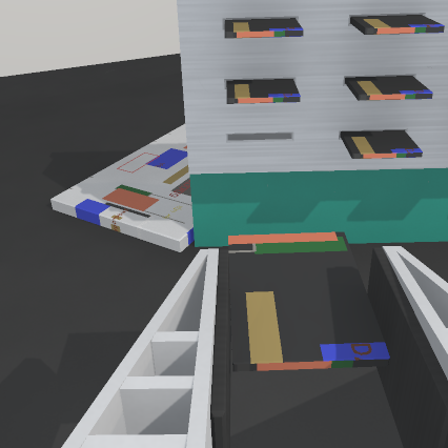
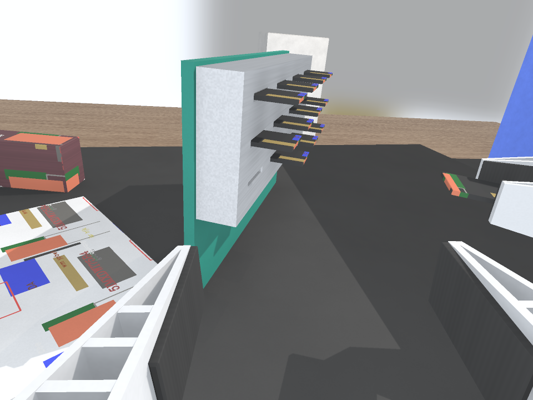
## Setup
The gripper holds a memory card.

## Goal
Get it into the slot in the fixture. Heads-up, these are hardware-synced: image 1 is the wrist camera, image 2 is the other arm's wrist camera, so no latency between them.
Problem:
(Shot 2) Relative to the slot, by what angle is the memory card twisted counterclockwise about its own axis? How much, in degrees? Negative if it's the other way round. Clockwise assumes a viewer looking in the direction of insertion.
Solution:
0.0
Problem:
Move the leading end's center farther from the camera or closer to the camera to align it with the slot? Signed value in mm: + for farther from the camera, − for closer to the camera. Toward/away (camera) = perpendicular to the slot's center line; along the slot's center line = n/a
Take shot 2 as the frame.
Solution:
+4.4
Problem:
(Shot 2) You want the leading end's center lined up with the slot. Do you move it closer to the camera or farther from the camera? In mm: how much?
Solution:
4.4 mm farther
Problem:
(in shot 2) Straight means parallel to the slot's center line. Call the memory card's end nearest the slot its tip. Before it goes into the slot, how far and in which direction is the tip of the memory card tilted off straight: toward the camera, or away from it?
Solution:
2.4° toward the camera
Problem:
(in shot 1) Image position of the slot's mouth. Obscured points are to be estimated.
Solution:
(259, 137)
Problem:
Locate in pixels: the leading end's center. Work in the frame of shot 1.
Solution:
(285, 237)
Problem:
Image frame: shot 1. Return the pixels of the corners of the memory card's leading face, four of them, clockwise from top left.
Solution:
(228, 235), (344, 231), (343, 239), (228, 243)
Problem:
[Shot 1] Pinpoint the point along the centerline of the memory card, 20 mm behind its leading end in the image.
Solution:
(299, 307)
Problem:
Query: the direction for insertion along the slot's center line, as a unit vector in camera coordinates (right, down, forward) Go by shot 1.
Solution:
[0.00, -0.47, 0.88]
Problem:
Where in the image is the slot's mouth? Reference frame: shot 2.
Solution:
(255, 177)
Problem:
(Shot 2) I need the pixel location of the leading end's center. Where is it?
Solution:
(446, 182)
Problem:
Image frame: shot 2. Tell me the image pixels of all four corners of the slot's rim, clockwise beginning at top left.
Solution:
(262, 167), (261, 171), (248, 188), (248, 183)
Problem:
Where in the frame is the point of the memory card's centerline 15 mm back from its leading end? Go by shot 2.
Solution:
(481, 189)
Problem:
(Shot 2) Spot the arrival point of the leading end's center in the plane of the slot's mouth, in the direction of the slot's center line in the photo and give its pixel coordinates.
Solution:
(257, 151)
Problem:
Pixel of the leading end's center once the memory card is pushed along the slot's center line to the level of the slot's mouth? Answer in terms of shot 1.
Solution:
(261, 102)
